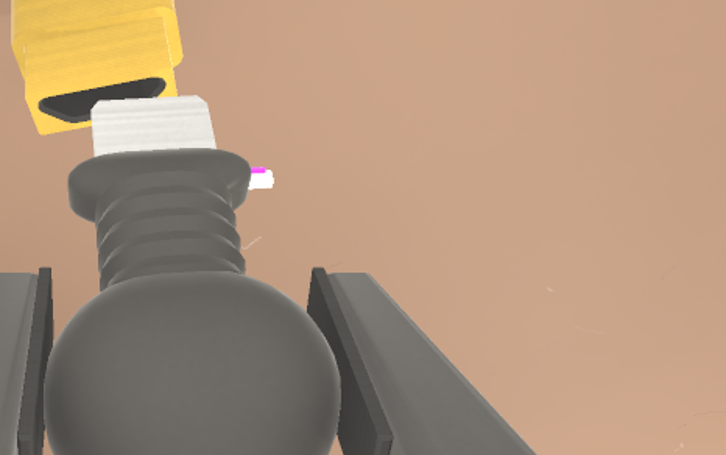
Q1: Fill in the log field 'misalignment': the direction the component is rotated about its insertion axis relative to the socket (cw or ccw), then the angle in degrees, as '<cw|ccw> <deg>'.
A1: cw 10

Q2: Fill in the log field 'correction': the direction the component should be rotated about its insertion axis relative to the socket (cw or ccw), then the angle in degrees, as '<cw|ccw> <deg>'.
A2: ccw 10

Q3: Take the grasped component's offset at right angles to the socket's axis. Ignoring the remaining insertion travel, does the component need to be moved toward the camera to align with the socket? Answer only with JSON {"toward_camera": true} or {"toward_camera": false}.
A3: {"toward_camera": false}

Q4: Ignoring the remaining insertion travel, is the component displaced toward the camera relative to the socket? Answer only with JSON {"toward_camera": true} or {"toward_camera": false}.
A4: {"toward_camera": true}

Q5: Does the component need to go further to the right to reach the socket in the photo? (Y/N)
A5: N
